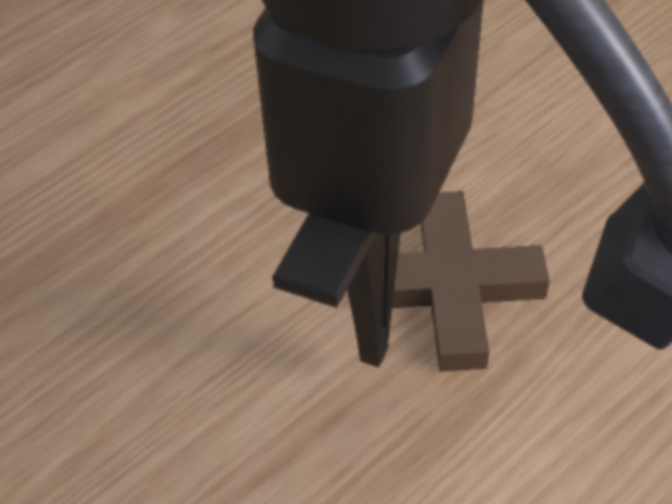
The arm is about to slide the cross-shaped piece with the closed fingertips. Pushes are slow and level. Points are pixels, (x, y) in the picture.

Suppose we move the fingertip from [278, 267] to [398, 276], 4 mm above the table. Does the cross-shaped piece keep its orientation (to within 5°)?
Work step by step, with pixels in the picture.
In the picture, it goes mostly right.
The center of mass is at [451, 277].
The push's line passes through the center of mass.
Pushing right, through the center of mass, slides it with almost no turn.
Answer: Yes
